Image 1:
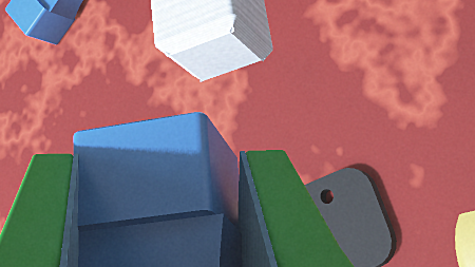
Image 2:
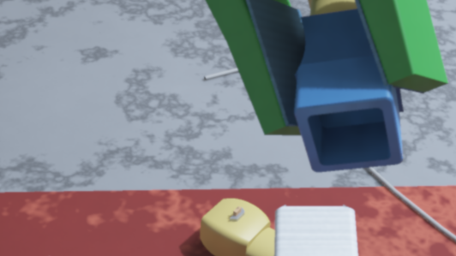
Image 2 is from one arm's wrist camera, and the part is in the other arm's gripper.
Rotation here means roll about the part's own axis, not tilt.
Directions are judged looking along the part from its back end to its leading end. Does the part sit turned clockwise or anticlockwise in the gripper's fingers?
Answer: anticlockwise
